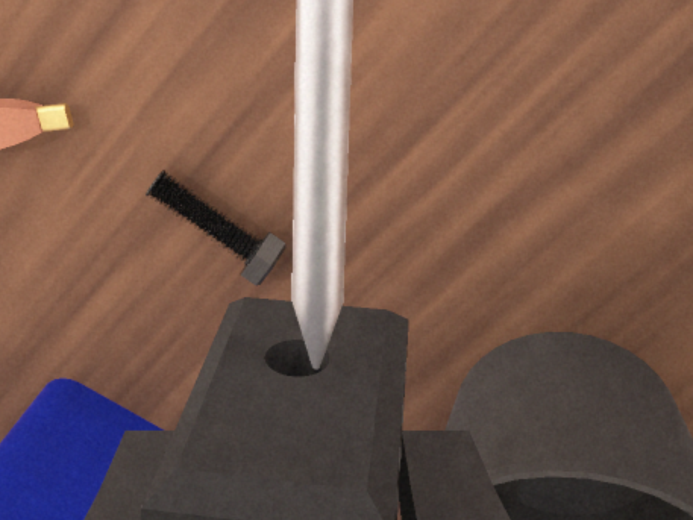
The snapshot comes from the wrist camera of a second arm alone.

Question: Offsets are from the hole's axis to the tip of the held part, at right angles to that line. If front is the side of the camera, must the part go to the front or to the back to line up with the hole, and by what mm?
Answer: To the back, 1.3 mm.

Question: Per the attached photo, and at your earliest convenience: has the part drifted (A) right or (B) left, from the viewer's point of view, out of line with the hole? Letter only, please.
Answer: A

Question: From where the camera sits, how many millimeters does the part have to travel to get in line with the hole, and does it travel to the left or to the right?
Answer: 1.3 mm, to the left
